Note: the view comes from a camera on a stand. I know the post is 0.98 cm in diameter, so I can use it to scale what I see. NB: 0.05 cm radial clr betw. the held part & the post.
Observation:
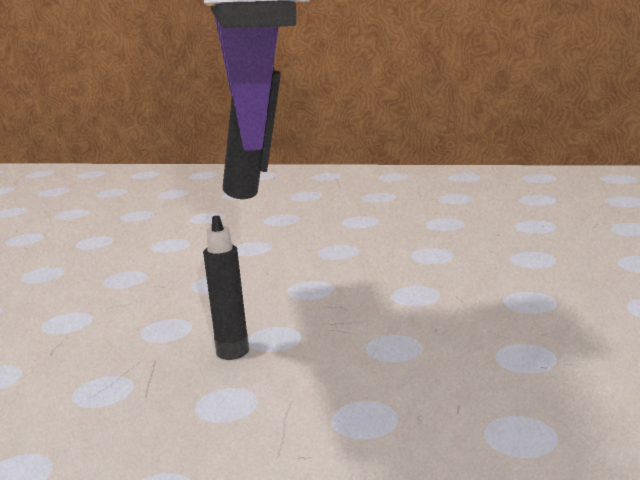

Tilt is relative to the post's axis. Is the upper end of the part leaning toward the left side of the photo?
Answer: No
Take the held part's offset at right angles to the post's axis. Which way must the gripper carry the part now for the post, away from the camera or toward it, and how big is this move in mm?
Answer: Away from the camera, 3.6 mm.
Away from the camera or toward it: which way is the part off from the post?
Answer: toward
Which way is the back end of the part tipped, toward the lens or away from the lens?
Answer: Toward the lens
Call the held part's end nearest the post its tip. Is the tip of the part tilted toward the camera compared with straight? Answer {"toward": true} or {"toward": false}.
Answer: {"toward": false}
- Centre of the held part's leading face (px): (240, 189)
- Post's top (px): (216, 216)
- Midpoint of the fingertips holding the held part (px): (250, 142)
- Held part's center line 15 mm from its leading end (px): (244, 155)
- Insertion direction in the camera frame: [0.07, 0.94, 0.34]
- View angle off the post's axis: 73°
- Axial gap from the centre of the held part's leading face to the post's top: 10.5 mm
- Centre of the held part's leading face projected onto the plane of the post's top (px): (243, 216)
